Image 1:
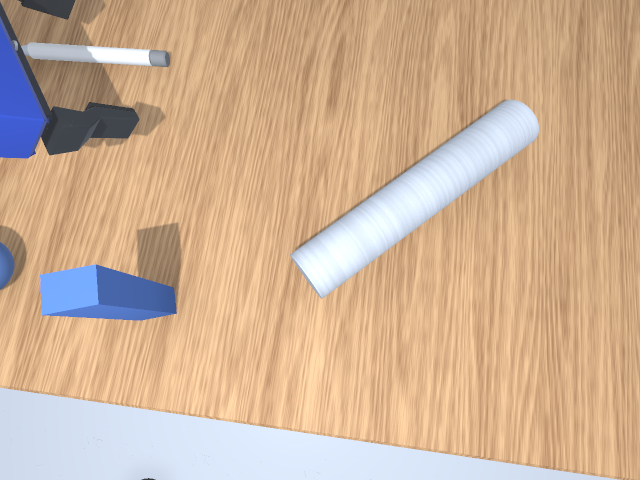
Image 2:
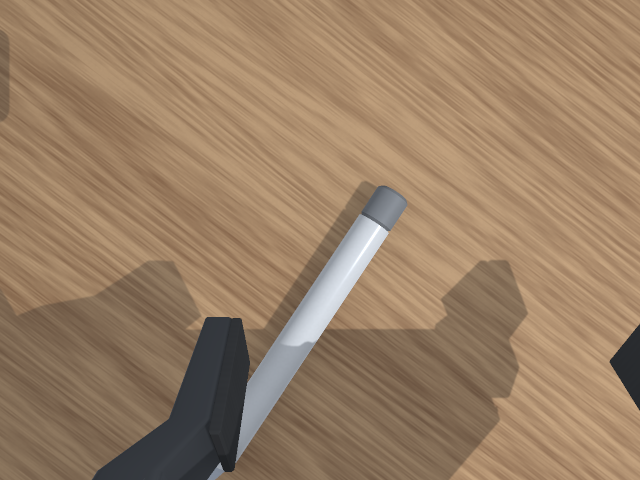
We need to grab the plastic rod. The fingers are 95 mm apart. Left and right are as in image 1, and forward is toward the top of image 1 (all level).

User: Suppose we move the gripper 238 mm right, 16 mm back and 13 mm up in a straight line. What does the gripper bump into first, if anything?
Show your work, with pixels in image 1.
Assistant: Path of the gripper's tip: [99, 61] to [469, 70]
Height above the table: 34 mm to 47 mm
Nothing is in the way.
Answer: Nothing
